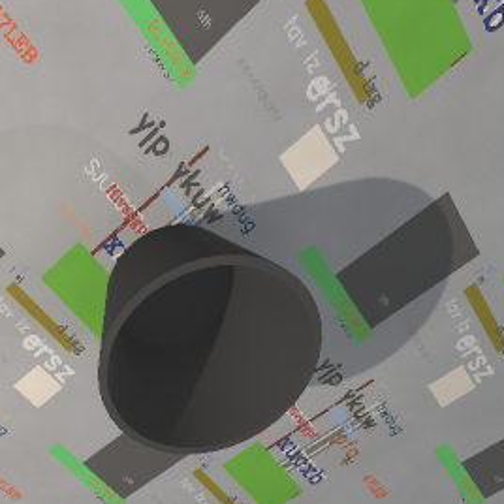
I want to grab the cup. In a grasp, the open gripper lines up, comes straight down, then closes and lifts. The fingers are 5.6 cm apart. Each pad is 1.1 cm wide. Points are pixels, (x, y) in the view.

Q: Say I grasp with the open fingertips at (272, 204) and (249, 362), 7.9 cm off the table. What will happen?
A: The fingers miss it, and close on air.
